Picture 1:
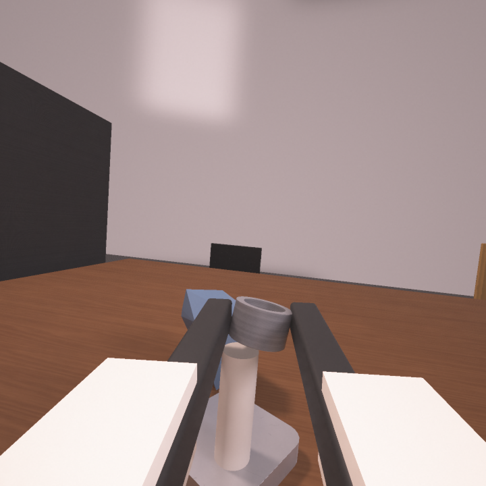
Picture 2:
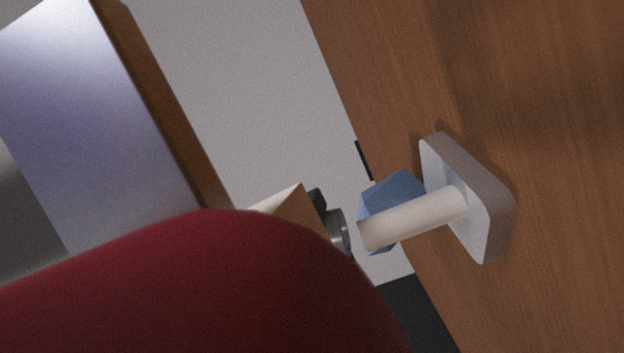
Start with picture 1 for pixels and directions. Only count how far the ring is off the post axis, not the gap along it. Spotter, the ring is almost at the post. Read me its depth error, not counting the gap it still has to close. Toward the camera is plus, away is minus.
+2.9 mm
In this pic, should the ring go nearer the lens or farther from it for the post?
Farther
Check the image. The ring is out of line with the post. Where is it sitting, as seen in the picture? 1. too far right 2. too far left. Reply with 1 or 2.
1
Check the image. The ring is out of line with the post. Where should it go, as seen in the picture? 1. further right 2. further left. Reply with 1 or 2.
2
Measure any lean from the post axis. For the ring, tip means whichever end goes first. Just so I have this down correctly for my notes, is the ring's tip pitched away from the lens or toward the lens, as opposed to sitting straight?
Toward
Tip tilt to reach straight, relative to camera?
5° away from the camera.
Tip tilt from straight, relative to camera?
5° toward the camera.
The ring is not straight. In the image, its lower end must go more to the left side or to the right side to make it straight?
right
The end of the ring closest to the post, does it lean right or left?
It leans left.
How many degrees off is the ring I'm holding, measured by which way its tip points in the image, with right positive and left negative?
-9°
